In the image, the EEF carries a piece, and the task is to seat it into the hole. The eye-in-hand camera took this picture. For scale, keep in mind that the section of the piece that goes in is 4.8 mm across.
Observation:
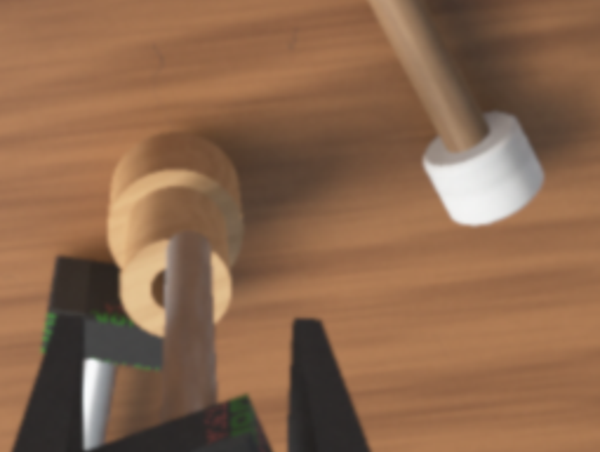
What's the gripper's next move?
Move the piece 1 mm to the left and 7 mm further from the camera. Then push it straight in.

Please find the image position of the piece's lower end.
(188, 251)

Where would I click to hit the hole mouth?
(175, 289)

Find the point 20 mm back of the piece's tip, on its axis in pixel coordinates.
(189, 340)

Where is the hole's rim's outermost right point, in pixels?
(201, 288)

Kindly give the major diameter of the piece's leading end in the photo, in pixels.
45 px

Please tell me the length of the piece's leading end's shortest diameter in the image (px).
41 px

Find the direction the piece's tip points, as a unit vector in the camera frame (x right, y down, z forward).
[0.02, -0.32, 0.95]

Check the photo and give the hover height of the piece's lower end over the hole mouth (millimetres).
4 mm

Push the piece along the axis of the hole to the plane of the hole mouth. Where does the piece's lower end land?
(188, 234)
